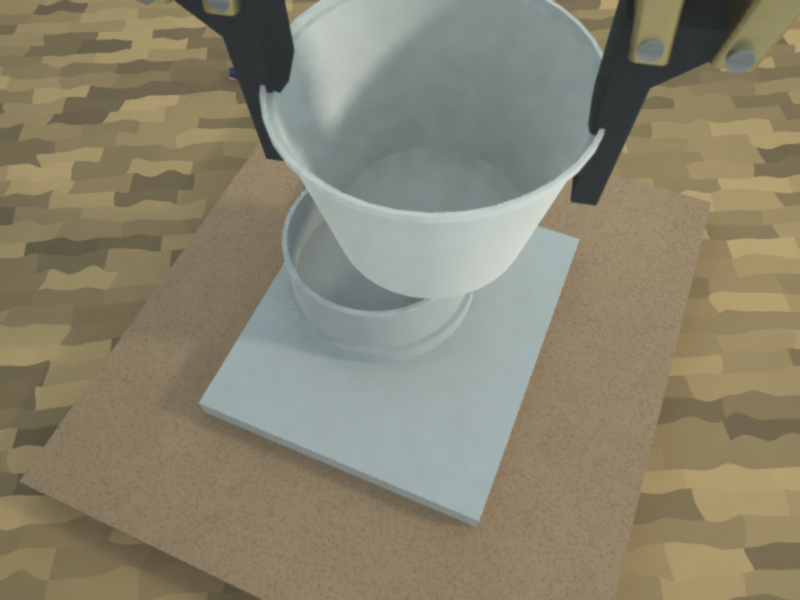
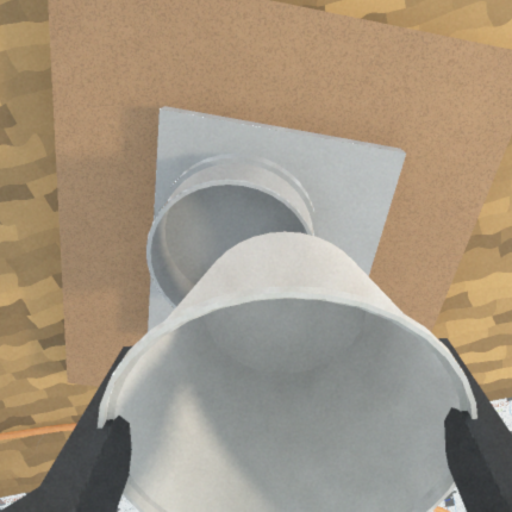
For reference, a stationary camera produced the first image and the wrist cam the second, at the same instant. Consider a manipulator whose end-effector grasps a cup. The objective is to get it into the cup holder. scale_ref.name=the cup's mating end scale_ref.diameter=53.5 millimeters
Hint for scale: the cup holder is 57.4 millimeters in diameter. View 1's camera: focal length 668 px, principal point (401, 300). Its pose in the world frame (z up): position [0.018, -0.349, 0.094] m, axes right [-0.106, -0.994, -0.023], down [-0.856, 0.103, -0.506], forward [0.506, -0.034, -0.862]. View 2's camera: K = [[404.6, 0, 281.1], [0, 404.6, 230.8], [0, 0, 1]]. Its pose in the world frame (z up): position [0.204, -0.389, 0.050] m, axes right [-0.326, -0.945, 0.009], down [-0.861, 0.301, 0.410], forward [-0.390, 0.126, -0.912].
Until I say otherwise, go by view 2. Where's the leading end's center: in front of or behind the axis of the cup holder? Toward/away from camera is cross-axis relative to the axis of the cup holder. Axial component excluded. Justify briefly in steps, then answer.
View 2: leading end at (284, 308), cup holder at (232, 262)
View 1: leading end at (431, 217), cup holder at (377, 232)
Let g be the gap along the axis, d the offset away from view 2's camera, and s the offset to the right in view 2
s ≈ 18.8 mm
In view 2 it looks 11.1 mm out along the axis: 0.49 g + 0.87 d - 0.12 s = 11.1
In view 1 it looks 2.9 mm out along the axis: 0.59 g - 0.73 d - 0.33 s = 2.9
Solving: g = 20.3 mm, d = 3.9 mm
So: behind

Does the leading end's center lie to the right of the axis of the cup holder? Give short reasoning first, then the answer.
Leading end at (284, 308), cup holder at (232, 262)
Gap along the axis ≈ 20.2 mm
Pushed straight in, it lands at (283, 276)
Its miss has a component of 52.4 px to the right
Scale that way ≈ 2.79 px/mm
Offset = 52.4 / 2.79 = 18.8 mm
So: yes

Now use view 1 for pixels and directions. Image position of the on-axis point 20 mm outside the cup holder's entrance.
(373, 191)

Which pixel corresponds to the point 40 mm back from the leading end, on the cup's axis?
(433, 110)

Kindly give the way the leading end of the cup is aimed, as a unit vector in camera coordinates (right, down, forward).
[0.02, 0.51, 0.86]

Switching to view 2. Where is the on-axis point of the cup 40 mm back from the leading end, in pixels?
(287, 412)

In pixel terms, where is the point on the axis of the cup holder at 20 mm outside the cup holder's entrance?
(225, 292)

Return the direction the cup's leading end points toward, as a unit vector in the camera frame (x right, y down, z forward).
[-0.01, -0.41, 0.91]

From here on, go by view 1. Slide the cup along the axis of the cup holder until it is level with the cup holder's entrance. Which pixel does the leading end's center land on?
(430, 257)
